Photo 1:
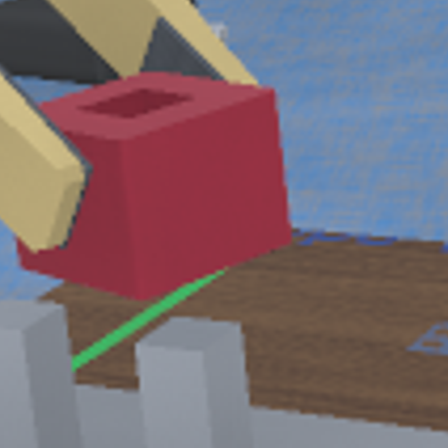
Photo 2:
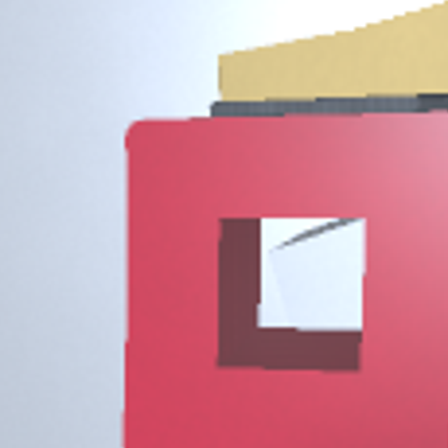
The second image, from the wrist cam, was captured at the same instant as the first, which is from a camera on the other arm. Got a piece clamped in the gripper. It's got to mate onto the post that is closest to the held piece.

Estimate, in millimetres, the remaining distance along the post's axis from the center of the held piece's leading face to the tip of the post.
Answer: 12.1 mm
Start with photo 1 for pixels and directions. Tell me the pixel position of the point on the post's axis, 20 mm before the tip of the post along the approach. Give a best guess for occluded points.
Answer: [171, 192]
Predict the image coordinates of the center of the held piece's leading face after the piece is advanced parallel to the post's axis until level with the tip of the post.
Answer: [165, 340]
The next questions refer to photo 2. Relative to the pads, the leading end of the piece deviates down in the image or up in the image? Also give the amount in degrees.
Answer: 0.0 degrees
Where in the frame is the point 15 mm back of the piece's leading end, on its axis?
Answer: [300, 284]
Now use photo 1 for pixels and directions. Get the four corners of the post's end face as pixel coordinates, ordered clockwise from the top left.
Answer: [134, 343], [174, 316], [240, 323], [201, 351]
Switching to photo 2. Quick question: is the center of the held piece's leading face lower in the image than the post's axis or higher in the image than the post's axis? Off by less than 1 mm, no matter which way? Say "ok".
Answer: Higher
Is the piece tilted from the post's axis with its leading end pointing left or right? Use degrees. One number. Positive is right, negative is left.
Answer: -1.3
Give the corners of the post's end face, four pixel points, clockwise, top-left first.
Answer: [267, 252], [363, 218], [394, 322], [296, 353]
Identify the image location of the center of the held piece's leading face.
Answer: [321, 264]
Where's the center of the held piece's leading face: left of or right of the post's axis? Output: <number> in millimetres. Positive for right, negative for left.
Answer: 0.5
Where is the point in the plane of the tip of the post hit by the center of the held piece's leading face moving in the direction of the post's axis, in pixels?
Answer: [337, 251]
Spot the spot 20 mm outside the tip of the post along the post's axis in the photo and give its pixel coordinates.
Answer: [301, 315]
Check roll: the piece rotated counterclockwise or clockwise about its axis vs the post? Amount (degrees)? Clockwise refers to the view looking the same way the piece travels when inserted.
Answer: 18.3 degrees clockwise
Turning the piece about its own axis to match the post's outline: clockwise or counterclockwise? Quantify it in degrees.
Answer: 18.3 degrees counterclockwise
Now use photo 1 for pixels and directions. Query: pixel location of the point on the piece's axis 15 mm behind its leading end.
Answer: [141, 147]
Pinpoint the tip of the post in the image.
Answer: [188, 333]
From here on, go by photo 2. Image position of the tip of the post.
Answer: [330, 287]
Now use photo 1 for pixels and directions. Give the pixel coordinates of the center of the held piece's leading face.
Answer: [155, 255]
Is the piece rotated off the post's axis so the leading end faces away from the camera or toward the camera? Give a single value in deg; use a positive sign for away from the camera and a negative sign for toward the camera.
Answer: -1.0
